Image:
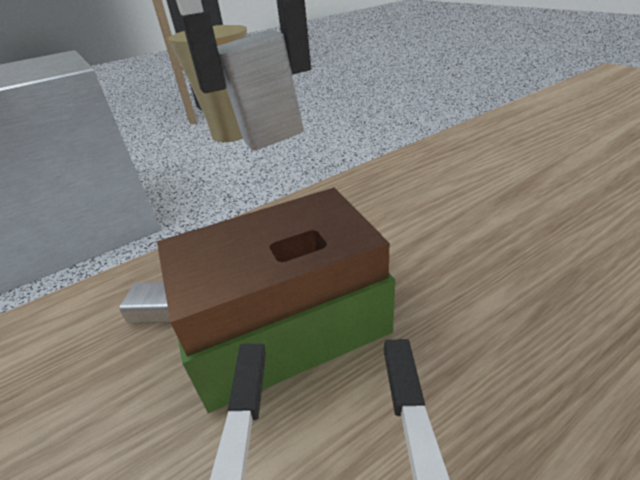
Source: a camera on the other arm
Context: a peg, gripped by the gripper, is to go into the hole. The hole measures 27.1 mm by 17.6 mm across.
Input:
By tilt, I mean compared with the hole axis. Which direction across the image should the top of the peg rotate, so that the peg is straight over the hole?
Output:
Right
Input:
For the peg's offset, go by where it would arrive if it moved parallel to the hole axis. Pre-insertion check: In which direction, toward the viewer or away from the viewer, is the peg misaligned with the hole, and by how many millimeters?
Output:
Away from the viewer, 11.8 mm
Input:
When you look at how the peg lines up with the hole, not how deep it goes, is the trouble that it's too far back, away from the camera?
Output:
Yes
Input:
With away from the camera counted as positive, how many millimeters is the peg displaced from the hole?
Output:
11.8 mm
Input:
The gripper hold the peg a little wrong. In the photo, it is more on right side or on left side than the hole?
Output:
Left side
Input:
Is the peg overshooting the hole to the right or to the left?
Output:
left
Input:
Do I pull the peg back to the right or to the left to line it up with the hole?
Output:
right
